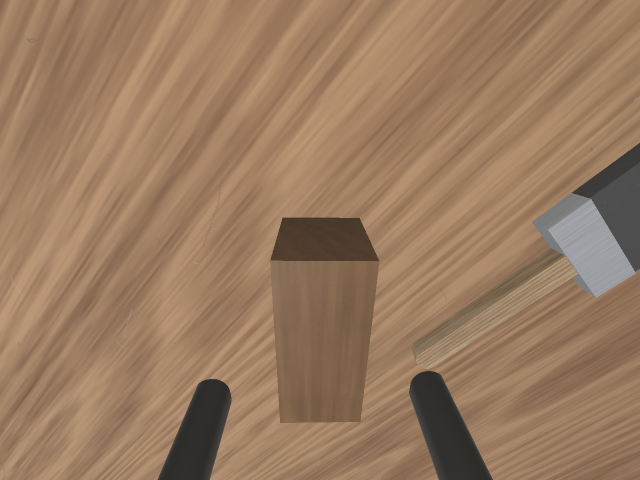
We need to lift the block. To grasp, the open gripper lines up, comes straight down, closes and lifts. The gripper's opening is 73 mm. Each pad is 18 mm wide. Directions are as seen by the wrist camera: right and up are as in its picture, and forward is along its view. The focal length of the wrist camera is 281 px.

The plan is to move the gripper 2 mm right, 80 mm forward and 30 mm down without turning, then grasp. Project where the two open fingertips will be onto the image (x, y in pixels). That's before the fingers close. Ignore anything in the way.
(270, 372) and (374, 368)

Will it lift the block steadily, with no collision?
Yes.

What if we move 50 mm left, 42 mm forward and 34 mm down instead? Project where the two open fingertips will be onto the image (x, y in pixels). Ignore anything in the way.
(166, 412) and (297, 407)

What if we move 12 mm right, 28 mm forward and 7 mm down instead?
(271, 375) and (414, 370)

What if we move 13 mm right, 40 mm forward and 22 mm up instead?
(278, 312) and (409, 308)
